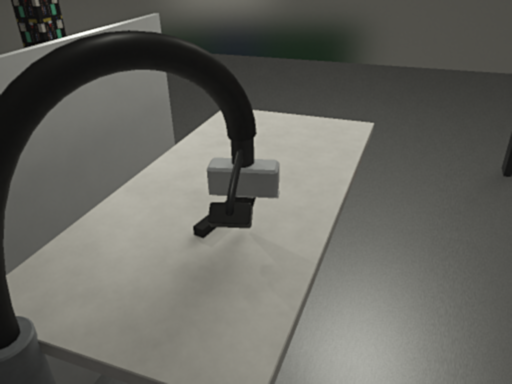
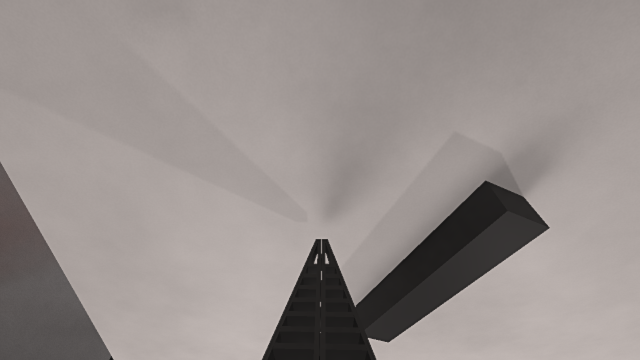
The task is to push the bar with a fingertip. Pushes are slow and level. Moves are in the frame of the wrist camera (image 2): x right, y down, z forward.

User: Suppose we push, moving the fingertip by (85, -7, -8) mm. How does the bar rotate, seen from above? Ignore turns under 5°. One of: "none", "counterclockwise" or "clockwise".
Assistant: clockwise

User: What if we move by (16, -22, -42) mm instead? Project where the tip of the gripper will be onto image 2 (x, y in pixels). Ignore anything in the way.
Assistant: (364, 210)

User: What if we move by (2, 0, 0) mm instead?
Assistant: (325, 243)

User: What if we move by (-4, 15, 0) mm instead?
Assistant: (314, 271)

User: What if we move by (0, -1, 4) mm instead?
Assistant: (321, 239)
